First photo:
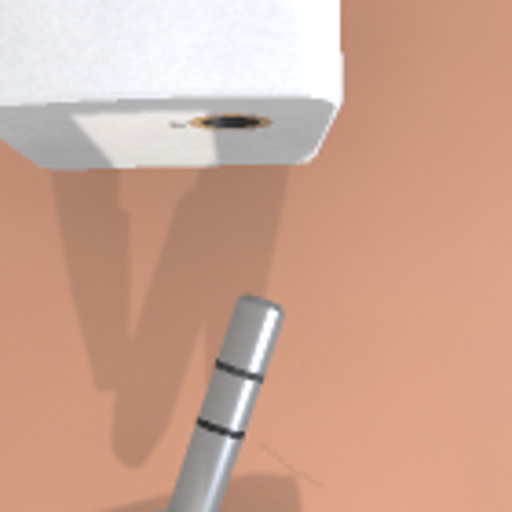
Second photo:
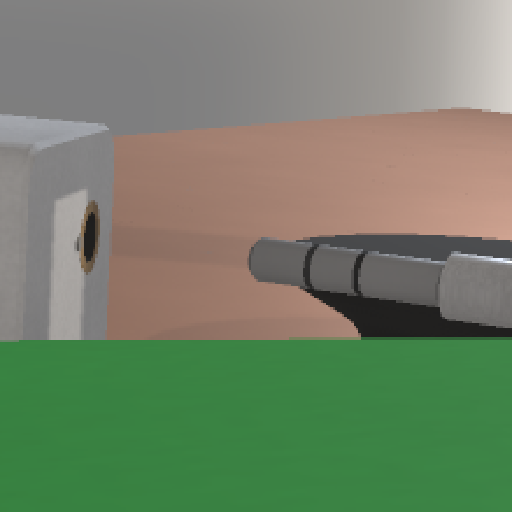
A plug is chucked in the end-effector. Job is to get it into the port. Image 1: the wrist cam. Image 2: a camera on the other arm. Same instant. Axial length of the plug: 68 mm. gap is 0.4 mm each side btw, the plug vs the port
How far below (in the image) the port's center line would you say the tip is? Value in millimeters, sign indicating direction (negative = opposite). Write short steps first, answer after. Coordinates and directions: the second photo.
Tip at (255, 258), port at (89, 237)
Gap along the axis ≈ 22.2 mm
Pushed straight in, it lands at (96, 244)
Its miss has a component of 6.4 px toward the bottom of the picture
Scale that way ≈ 7.1 px/mm
Offset = 6.4 / 7.1 = 0.9 mm
Final answer: +0.9

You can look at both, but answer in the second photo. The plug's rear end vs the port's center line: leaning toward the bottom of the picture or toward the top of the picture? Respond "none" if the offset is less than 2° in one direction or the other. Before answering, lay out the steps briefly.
Tip at (255, 258)
30 mm back along its center line: (451, 285)
If it were straight, that would be at (465, 276)
The difference has a component of 10.0 px toward the bottom of the picture
At about 7.02 px/mm, that's 10.0 / 7.02 = 1.4 mm
Its rear end leans asin(1.4 / 30) = 3° that way, so its tip points toward the top of the picture
Final answer: Down

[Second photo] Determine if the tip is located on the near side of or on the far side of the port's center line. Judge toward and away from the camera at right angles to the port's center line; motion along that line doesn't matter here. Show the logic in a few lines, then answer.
The second photo: tip at (255, 258), port at (89, 237)
The first photo: tip at (264, 299), port at (230, 122)
Let g be the gap along the axis, d the offset away from the second photo's camera, and s the offset downward in the second photo
s ≈ 0.9 mm
In the second photo it looks 22.5 mm out along the axis: 0.97 g + 0.24 d = 22.5
In the first photo it looks 3.9 mm across the axis (right is positive): 0.99 d - 0.15 s = 3.9
Solving: g = 22.2 mm, d = 4.1 mm
Final answer: Far side

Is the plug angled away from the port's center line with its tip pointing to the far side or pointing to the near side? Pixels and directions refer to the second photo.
Far side
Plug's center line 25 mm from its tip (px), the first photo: (200, 486)
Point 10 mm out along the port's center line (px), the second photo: (163, 243)
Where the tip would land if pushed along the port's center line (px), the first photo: (262, 124)
